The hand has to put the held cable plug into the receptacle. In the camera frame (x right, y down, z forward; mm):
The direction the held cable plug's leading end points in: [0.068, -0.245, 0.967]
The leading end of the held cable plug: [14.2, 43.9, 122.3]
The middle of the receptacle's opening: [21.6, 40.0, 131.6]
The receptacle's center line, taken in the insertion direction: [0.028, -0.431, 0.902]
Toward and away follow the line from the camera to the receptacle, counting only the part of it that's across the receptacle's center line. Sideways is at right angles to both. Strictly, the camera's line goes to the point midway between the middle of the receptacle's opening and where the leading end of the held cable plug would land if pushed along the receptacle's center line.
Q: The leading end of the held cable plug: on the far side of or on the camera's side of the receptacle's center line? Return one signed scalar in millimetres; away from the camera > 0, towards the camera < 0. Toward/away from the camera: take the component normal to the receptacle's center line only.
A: -2
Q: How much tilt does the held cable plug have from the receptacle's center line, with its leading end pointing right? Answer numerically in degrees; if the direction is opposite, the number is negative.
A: 1
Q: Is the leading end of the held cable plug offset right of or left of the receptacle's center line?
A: left
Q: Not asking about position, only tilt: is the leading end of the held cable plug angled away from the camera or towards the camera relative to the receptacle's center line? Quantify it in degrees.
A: away, 12°
